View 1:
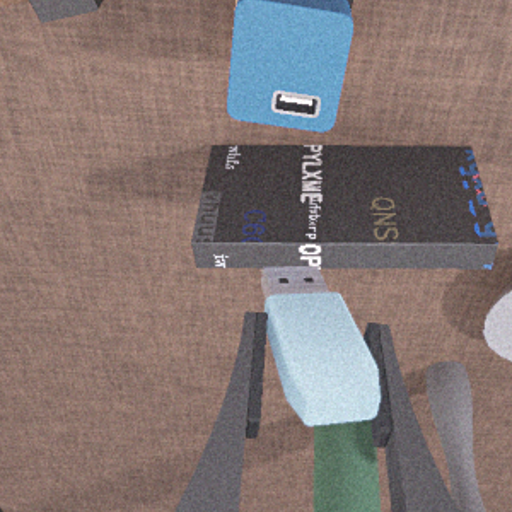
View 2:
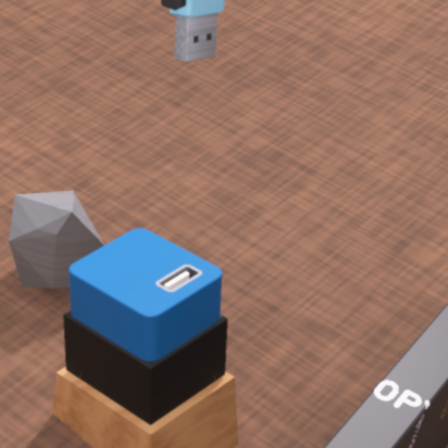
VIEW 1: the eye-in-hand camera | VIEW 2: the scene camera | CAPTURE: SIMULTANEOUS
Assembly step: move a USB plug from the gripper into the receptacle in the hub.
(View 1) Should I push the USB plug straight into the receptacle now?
No. Tilt the USB plug's tail end 13 degrees to the left and 8 degrees away from the viewer, pivoting on its tip. Shift the USB plug 1 mm to the right and 4 mm toward the viewer. Then guide it straight in.
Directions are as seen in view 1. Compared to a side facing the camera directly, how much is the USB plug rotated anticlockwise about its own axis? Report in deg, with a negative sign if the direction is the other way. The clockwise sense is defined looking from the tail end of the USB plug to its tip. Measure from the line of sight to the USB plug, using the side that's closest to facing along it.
-24
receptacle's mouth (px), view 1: [296, 104]
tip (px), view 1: [289, 274]
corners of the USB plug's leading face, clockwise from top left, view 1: [262, 266], [317, 265], [314, 282], [260, 284]
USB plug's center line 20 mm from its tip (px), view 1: [312, 332]
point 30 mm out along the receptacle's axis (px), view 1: [294, 152]
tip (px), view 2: [195, 58]
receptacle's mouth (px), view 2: [179, 278]
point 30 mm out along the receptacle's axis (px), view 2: [180, 195]
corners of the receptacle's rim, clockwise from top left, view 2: [158, 283], [186, 266], [199, 272], [170, 290]
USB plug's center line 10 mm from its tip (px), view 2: [196, 20]
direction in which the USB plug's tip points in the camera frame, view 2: [0.01, 0.92, 0.39]
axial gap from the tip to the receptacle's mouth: 75 mm
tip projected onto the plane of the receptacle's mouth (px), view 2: [189, 283]
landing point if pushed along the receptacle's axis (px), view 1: [294, 116]
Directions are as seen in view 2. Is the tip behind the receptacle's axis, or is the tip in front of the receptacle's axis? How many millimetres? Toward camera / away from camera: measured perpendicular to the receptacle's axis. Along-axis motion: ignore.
3 mm in front
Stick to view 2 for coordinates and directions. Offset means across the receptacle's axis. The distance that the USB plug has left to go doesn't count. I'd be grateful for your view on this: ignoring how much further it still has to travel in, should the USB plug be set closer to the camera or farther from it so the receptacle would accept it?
farther
